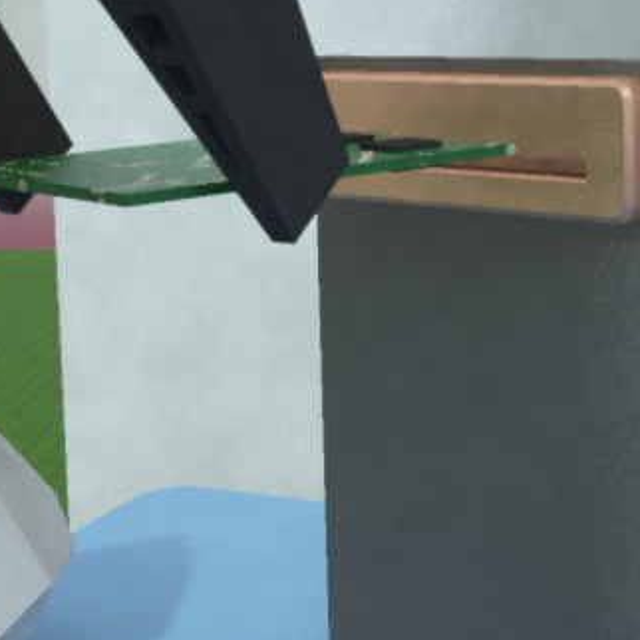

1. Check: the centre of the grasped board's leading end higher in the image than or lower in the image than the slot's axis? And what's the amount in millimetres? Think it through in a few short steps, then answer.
Leading end at (405,139), slot at (456,161)
Gap along the axis ≈ 12.7 mm
Pushed straight in, it lands at (458,131)
Its miss has a component of 29.8 px toward the top of the picture
Scale that way ≈ 6.41 px/mm
Offset = 29.8 / 6.41 = 4.6 mm
Final answer: 4.6 mm higher
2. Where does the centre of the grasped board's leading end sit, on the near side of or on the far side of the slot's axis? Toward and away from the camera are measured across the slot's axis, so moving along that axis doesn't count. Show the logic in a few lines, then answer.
Leading end at (405,139), slot at (456,161)
Gap along the axis ≈ 12.7 mm
Pushed straight in, it lands at (458,131)
Its miss has a component of 6.0 px to the near side
Scale that way ≈ 5.1 px/mm
Offset = 6.0 / 5.1 = 1.2 mm
Final answer: Near side
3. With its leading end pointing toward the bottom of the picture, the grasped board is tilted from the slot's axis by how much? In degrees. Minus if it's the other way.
1
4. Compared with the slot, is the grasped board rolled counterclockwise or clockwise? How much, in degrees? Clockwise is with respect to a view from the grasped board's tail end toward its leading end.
0 degrees
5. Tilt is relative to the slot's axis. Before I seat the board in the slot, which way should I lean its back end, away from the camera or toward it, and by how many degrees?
Toward the camera, by 7 degrees.
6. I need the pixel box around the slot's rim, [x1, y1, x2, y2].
[345, 146, 583, 179]
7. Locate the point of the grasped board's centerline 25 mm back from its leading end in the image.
(275,155)
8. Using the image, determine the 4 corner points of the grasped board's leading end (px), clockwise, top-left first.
(310,126), (514,142), (514,153), (310,136)
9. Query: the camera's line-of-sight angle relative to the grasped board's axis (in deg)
47
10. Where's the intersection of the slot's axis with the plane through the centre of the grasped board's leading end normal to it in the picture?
(404,170)
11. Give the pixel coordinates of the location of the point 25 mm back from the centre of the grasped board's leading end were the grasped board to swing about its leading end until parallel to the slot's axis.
(291,155)
